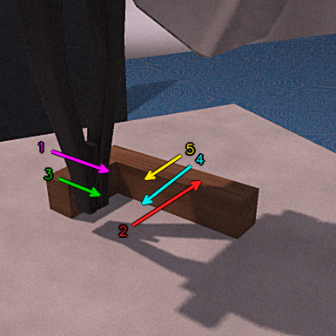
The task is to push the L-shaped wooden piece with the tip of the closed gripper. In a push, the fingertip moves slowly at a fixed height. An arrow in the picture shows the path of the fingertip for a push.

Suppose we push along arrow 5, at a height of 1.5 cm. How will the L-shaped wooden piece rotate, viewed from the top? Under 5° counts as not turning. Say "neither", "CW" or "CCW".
neither
